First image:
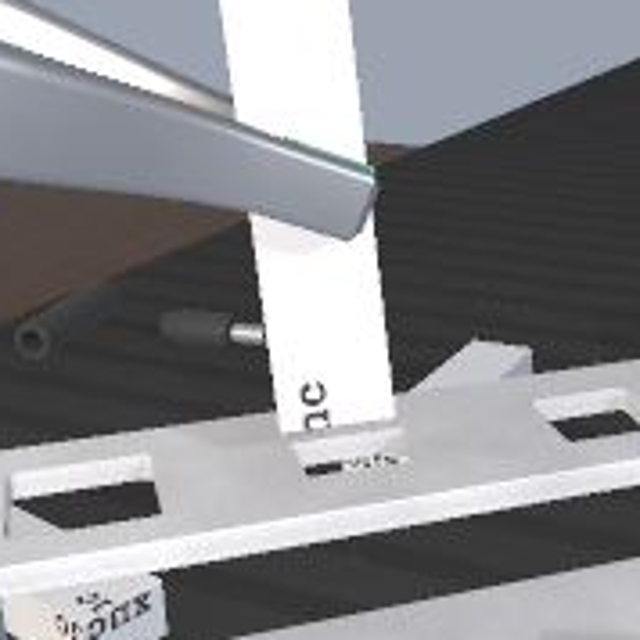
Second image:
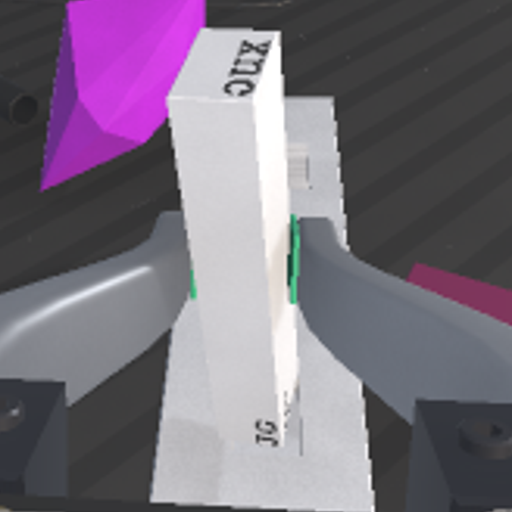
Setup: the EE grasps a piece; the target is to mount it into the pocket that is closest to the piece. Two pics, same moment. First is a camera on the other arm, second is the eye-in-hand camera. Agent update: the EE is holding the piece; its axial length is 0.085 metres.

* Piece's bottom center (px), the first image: (337, 413)
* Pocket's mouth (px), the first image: (357, 450)
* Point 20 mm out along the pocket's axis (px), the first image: (353, 348)
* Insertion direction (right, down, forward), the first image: [0.00, 0.95, 0.31]
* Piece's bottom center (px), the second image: (259, 403)
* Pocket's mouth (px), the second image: (267, 414)
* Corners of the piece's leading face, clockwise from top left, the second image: (239, 363), (298, 370), (281, 448), (218, 438)
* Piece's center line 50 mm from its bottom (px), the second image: (242, 231)
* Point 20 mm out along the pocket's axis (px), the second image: (268, 351)
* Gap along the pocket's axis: 7.2 mm
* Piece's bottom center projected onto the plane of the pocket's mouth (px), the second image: (259, 425)
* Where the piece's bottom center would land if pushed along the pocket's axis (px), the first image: (338, 449)
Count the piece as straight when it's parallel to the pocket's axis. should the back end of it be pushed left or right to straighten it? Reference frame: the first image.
right
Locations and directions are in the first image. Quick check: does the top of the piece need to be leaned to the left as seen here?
No.
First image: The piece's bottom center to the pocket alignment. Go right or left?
Right
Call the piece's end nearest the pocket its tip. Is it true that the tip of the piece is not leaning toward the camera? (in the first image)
No
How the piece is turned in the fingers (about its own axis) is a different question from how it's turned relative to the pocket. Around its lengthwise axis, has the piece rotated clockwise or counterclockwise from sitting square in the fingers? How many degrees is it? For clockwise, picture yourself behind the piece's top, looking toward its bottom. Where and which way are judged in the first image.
Clockwise, 10.5°
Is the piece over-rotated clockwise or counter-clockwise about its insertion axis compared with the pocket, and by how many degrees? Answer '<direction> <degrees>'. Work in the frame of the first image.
clockwise 10.8
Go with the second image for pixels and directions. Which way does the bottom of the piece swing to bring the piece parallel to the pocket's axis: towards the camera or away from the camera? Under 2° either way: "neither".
Towards
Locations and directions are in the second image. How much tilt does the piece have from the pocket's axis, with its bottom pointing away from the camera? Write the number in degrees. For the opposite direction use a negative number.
3.5
